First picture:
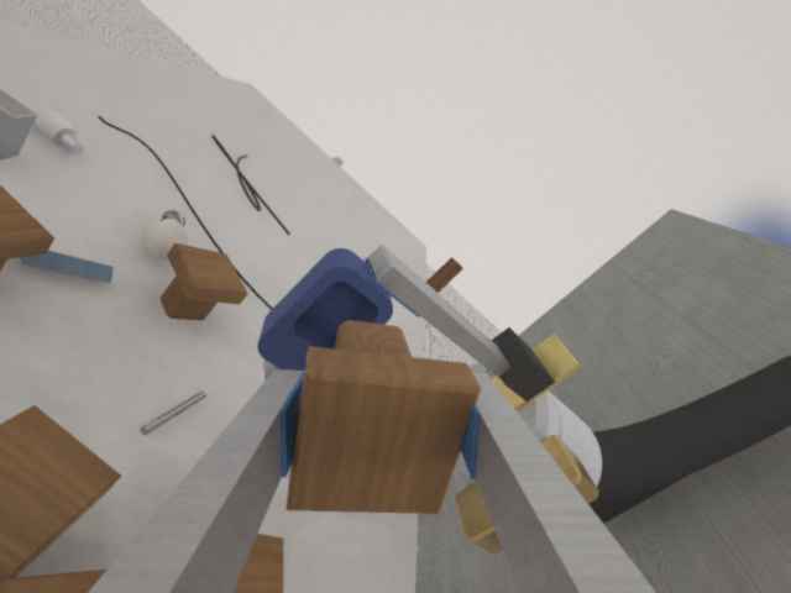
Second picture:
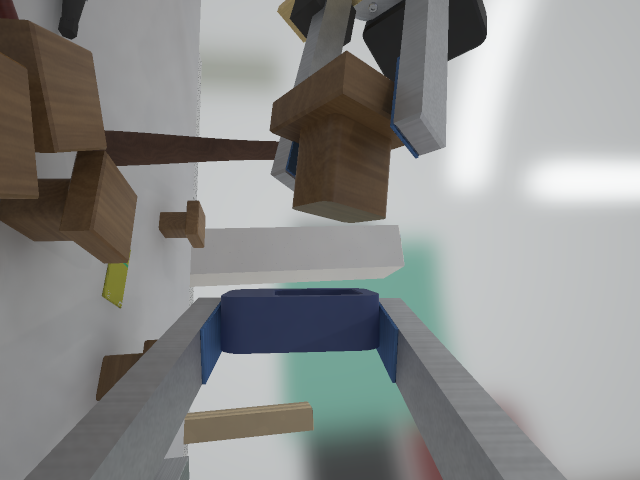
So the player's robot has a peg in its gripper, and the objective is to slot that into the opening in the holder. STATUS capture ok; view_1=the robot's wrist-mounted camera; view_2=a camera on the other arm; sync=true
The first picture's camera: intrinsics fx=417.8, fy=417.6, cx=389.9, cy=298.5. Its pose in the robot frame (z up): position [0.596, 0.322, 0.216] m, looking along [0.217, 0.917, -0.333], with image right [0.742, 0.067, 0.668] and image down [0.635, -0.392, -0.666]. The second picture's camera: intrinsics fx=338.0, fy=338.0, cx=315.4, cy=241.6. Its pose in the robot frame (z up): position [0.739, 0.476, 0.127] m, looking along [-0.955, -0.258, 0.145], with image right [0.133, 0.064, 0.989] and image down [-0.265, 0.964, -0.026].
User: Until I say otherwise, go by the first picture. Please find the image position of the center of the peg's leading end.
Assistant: x=365, y=362
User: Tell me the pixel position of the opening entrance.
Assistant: x=335, y=320
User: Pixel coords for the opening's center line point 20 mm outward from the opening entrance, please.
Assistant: x=335, y=352
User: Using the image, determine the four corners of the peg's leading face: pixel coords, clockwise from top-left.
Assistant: x=339, y=319, x=405, y=327, x=388, y=400, x=326, y=395
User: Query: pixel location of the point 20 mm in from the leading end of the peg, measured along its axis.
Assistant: x=371, y=399
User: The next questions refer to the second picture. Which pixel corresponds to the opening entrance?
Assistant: x=316, y=291
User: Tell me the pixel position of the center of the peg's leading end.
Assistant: x=339, y=213
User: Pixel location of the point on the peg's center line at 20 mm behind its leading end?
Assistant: x=344, y=157
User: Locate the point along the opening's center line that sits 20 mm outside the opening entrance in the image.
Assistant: x=316, y=235
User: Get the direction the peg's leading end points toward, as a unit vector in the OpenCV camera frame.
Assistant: [-0.10, 0.99, -0.12]
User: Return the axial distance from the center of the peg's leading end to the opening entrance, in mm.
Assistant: 27.2
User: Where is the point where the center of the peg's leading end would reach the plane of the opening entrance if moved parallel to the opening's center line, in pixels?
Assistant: x=339, y=293
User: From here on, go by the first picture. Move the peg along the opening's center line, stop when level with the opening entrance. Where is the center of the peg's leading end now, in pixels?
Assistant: x=361, y=317
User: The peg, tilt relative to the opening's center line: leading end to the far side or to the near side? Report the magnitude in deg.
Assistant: 7° to the far side
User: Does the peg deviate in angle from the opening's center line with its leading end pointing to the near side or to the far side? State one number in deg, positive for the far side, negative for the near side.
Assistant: 7
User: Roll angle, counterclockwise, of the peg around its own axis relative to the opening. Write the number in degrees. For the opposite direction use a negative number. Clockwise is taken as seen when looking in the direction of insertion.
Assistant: 33
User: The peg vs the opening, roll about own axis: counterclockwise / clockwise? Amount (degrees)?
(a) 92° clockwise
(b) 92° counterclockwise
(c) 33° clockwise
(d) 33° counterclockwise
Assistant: d
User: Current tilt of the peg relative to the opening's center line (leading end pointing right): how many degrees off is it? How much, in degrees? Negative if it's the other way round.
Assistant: -2
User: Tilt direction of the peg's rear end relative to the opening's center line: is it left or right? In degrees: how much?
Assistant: 2° right
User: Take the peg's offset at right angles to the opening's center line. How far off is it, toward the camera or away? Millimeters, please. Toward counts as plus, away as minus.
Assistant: +0.9 mm
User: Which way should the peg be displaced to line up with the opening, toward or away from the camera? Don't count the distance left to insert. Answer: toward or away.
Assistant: away
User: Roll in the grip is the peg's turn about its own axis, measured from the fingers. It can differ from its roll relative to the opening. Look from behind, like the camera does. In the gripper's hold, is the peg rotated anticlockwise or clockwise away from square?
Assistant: It's rotated clockwise by 10 degrees.
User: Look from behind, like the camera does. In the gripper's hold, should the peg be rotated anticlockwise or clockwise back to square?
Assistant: It should be rotated anticlockwise by 10 degrees.
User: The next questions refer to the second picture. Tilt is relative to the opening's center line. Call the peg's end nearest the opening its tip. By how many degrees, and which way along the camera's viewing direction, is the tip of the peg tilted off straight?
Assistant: 4° toward the camera
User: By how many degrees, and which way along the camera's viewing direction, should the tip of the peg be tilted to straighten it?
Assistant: 4° away from the camera
